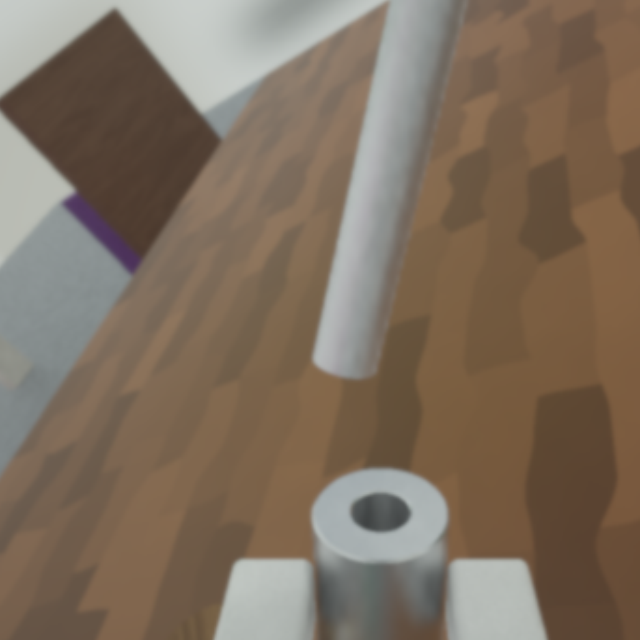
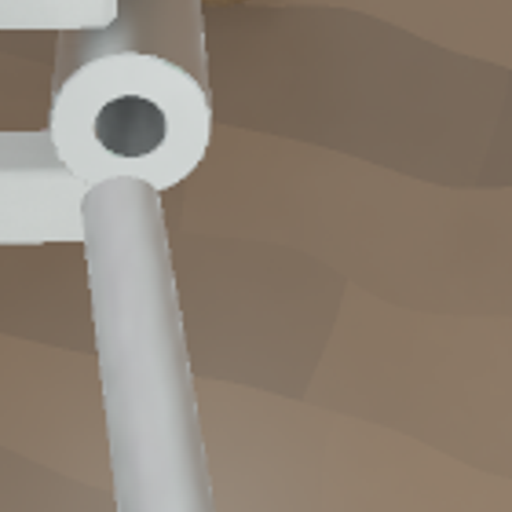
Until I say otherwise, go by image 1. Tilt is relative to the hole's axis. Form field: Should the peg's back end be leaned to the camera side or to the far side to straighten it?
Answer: The back end should be leaned 6° to the camera side.
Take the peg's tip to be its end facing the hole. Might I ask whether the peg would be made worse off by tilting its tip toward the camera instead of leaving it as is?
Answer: Yes
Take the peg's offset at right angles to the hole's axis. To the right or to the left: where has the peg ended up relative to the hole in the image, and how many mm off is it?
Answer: To the left, 5.2 mm
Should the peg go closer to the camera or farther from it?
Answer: Farther
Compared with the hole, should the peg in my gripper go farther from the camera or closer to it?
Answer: It should go farther from the camera.
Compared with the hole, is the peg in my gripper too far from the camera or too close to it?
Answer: It's too close to the camera.
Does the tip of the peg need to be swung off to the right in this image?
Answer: Yes.
